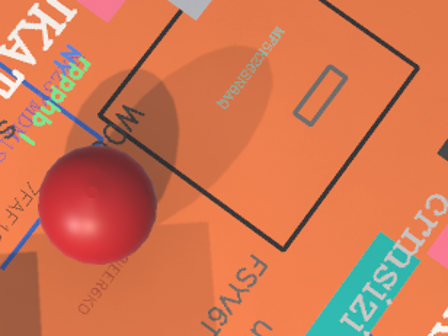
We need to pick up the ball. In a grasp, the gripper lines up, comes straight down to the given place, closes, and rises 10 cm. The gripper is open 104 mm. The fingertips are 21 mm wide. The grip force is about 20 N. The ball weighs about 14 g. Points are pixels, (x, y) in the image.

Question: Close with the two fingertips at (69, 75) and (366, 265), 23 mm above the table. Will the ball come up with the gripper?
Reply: No.
